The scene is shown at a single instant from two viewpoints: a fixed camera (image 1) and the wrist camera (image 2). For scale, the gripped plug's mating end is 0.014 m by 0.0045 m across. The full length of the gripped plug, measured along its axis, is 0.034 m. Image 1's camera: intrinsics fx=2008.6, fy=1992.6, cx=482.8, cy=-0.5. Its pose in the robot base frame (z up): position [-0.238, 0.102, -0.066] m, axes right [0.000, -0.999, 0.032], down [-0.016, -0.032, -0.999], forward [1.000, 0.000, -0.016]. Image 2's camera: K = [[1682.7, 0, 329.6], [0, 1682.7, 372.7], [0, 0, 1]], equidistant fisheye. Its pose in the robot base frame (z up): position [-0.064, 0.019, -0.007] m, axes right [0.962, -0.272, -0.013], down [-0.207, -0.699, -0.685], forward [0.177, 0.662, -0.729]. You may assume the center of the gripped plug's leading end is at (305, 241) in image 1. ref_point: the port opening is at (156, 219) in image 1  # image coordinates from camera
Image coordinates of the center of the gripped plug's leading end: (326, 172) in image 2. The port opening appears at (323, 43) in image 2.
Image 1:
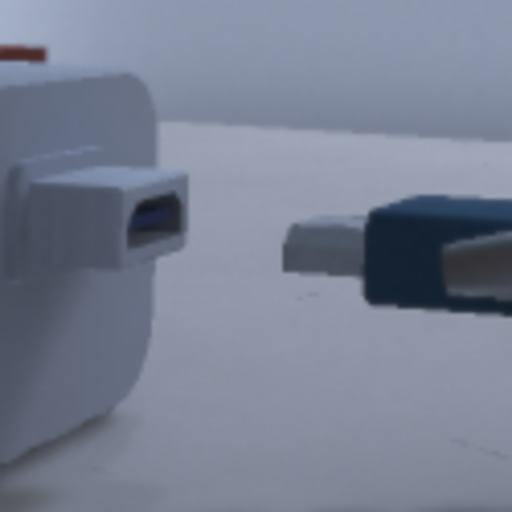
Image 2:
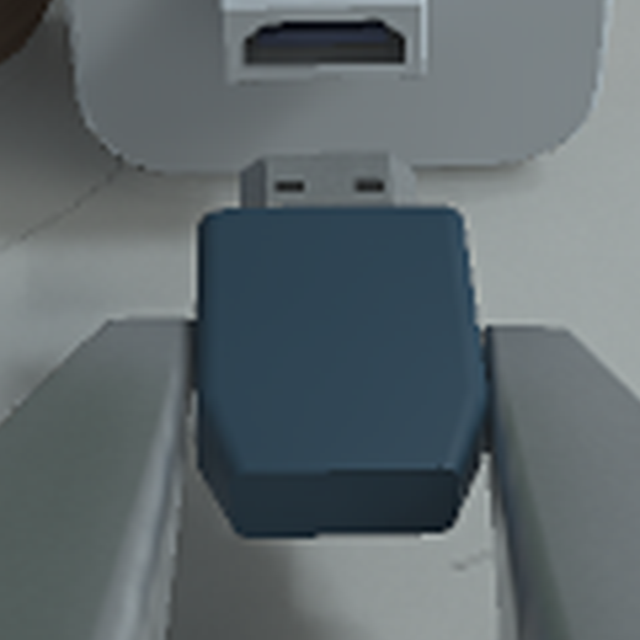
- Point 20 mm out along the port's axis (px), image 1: (342, 231)
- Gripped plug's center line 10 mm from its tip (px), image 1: (400, 248)
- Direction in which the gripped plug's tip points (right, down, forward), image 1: [-0.97, -0.04, 0.24]
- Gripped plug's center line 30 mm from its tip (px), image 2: (342, 458)
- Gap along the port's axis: 16.2 mm
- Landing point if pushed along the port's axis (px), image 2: (320, 54)
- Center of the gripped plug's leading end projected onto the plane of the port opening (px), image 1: (154, 231)
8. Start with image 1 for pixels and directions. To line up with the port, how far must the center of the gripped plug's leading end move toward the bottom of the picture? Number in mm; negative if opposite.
-1.3
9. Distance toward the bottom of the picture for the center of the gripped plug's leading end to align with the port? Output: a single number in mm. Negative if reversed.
-1.3
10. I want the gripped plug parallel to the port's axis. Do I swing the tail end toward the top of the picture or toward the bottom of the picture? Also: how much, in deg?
0°
